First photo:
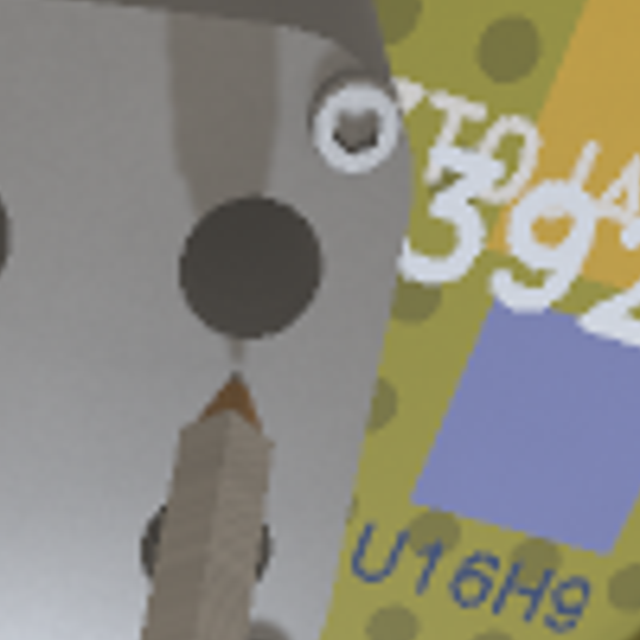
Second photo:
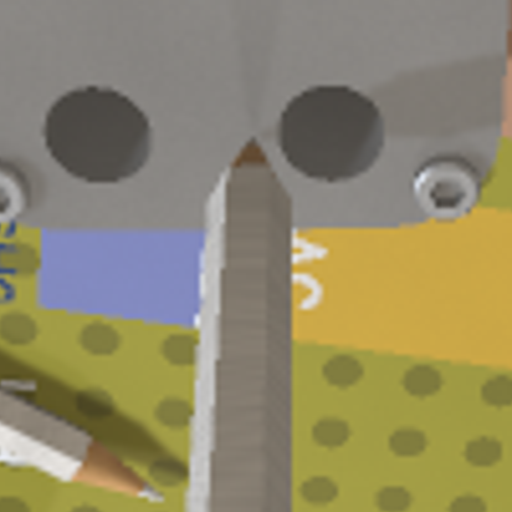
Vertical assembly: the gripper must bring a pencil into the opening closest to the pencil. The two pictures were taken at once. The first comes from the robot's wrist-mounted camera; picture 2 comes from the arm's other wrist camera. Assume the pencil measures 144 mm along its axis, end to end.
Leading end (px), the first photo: [237, 376]
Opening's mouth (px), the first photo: [250, 269]
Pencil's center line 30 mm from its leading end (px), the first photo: [204, 575]
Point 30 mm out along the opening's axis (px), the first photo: [281, 480]
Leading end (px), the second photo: [252, 141]
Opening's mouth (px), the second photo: [331, 134]
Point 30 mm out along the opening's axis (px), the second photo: [329, 316]
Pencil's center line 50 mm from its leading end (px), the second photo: [243, 396]
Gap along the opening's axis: 1 mm
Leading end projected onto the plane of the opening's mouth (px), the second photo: [252, 136]
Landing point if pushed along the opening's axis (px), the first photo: [237, 371]

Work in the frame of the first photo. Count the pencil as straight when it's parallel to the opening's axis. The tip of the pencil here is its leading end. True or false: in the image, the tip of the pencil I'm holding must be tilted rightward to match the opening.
False

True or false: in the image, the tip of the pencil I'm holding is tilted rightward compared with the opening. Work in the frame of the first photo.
True

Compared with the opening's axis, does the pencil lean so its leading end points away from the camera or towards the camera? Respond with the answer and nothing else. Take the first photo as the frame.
Away

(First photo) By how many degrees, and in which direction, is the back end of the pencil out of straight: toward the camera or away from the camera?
4°, toward the camera

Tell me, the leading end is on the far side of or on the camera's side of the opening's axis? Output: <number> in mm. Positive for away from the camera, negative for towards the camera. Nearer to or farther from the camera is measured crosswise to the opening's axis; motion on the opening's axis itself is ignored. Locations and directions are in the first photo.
+8

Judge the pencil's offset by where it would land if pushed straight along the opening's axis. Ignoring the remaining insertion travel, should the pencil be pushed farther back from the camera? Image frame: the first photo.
No.
